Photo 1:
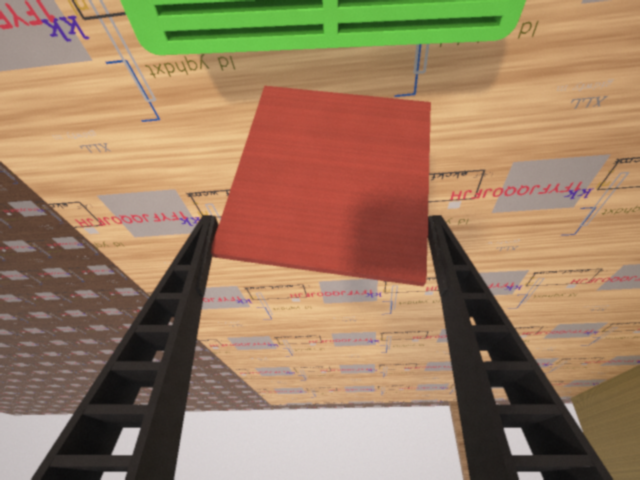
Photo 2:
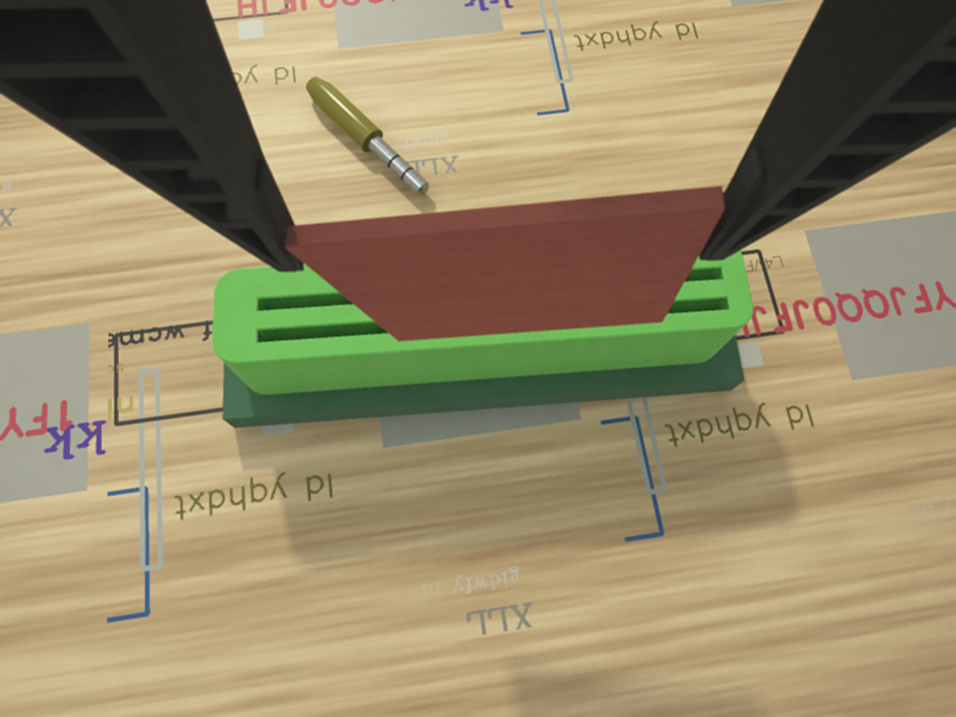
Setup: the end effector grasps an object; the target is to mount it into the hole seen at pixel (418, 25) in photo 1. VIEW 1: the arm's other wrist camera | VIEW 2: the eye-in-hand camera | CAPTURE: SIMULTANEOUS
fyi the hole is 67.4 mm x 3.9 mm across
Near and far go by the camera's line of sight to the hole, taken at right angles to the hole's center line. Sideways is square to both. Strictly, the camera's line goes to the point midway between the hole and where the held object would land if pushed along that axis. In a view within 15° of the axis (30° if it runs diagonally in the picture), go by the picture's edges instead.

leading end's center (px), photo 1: x=346, y=96
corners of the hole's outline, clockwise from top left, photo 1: x=338, y=23, x=502, y=16, x=499, y=26, x=338, y=33
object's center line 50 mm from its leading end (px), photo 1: x=328, y=198
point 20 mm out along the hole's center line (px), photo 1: x=426, y=49
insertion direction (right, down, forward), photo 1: [0.00, -0.82, 0.57]
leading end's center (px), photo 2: x=527, y=325
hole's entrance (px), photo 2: x=618, y=310
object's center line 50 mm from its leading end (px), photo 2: x=511, y=268
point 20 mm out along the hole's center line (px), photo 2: x=633, y=283
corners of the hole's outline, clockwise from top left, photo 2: x=505, y=312, x=727, y=296, x=730, y=309, x=507, y=324
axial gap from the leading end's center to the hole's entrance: 2.85 cm
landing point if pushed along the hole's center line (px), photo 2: x=519, y=360
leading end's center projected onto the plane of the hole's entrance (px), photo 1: x=343, y=59
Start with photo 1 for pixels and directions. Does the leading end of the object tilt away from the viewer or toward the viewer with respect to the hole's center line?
toward
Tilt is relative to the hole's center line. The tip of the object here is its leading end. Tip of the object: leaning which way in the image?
Right
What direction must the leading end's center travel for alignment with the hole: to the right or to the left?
right
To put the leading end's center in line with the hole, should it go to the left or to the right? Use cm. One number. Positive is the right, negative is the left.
3.37
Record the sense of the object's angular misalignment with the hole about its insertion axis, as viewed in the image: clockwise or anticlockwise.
clockwise
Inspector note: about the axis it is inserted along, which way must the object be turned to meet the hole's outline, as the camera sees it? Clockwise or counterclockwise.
counterclockwise
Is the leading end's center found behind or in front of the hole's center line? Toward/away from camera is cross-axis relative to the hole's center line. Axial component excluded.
behind
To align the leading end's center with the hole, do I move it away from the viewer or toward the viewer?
toward
